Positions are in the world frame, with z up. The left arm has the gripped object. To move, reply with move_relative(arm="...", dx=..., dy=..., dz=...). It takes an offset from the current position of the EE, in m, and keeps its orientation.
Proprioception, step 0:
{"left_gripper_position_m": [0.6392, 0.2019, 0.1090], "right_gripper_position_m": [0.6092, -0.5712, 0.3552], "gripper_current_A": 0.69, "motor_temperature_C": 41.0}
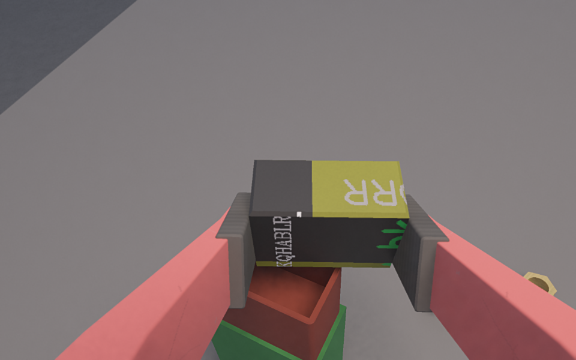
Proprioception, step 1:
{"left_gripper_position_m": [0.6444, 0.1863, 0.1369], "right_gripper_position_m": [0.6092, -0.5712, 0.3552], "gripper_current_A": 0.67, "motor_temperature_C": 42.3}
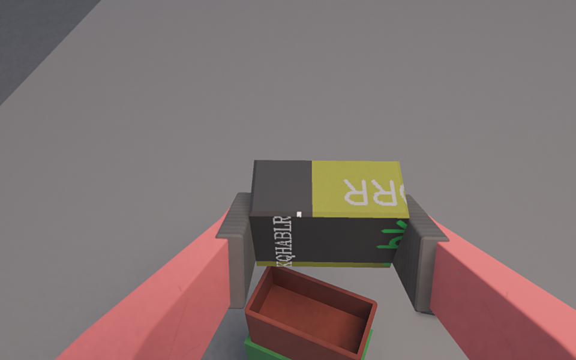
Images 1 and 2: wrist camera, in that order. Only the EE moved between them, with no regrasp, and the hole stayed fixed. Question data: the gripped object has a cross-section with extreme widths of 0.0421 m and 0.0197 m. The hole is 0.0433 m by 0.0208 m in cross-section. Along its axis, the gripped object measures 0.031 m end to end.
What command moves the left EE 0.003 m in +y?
move_relative(arm="left", dx=0.0000, dy=0.0030, dz=0.0000)
